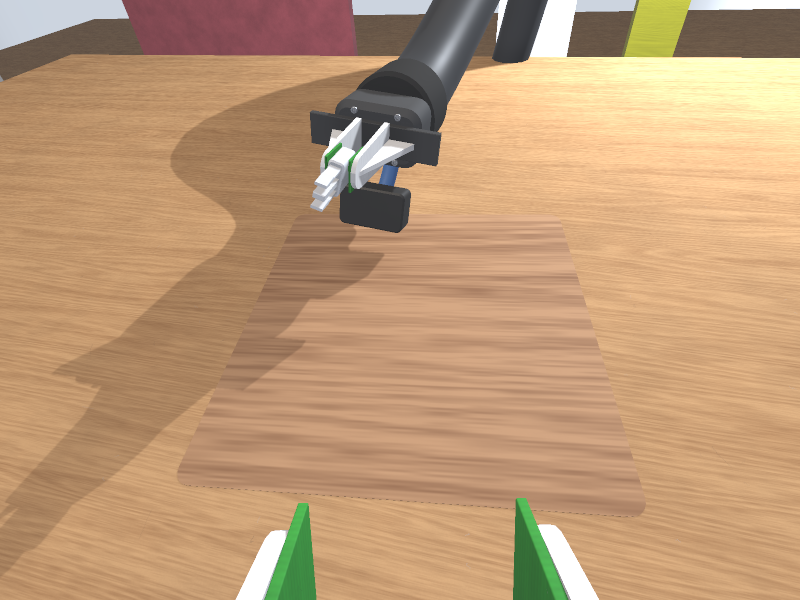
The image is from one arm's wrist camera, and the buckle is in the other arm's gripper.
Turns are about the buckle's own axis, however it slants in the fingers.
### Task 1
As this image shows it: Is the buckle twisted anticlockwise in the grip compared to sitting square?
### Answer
no
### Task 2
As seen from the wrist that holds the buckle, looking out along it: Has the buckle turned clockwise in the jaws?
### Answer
no
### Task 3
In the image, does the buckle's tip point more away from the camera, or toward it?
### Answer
toward
